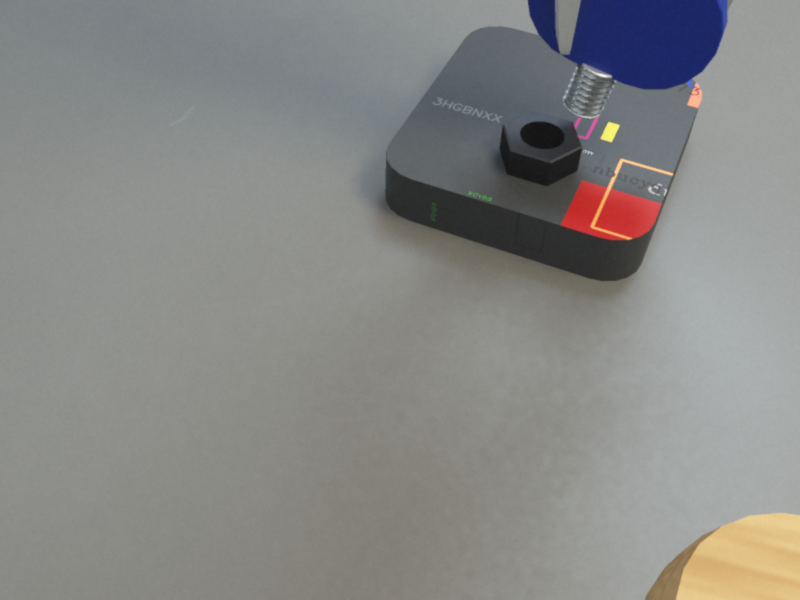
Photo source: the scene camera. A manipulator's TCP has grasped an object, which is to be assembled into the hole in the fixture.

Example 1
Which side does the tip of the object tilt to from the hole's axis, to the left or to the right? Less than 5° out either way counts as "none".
Left
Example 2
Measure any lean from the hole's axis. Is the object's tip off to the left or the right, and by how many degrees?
The left, 11°
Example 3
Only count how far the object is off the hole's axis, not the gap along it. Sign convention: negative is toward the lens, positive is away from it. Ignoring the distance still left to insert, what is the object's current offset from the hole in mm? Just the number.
5.7
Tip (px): x=581, y=107
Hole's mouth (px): x=542, y=135
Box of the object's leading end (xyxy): [562, 94, 600, 120]
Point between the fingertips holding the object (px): x=628, y=49
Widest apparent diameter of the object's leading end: 40 px
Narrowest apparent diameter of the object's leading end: 22 px
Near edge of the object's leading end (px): x=579, y=118
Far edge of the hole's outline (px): x=545, y=121
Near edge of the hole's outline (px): x=539, y=148
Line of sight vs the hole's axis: 53°
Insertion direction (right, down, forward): [-0.03, 0.67, 0.74]
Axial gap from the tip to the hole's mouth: 5.6 mm
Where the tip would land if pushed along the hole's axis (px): x=577, y=126
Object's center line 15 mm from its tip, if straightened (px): x=592, y=53
